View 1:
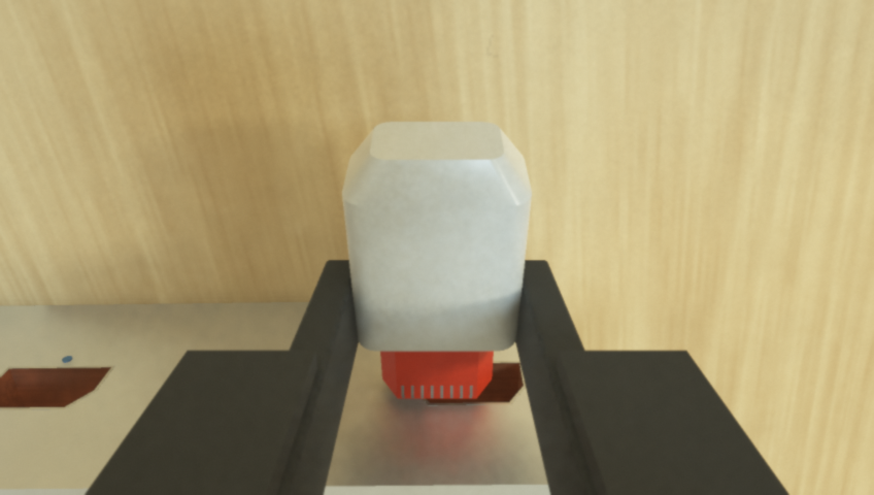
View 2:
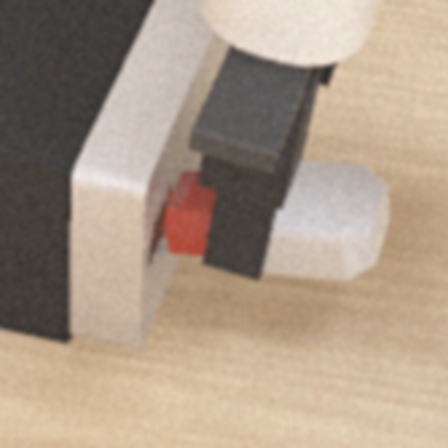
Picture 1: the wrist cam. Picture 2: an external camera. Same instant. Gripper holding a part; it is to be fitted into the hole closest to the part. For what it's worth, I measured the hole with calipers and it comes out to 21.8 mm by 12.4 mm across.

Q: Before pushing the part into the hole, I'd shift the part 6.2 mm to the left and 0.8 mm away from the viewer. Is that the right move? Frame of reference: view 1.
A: No. That move goes the wrong way. Tilt the part's rear end 10° away from the viewer, pivoting on its tip. Shift the part 6.2 mm to the right and 0.8 mm away from the viewer. Then guide it straight in.
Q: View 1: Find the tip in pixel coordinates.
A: (437, 375)
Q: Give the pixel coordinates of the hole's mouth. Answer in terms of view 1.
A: (468, 382)
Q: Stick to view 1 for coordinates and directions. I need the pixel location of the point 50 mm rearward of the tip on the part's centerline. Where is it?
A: (437, 149)
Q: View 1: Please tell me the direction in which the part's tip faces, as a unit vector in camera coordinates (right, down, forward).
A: [0.00, 0.80, 0.60]
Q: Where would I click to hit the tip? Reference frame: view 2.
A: (177, 207)
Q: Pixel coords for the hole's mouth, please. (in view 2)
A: (160, 223)
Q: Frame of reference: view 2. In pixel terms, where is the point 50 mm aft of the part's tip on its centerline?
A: (373, 224)
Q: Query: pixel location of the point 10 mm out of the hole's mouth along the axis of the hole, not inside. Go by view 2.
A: (200, 232)
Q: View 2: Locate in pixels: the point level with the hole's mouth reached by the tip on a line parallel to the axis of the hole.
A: (167, 205)
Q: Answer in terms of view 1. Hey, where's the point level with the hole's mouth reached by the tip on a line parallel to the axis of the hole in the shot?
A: (437, 385)
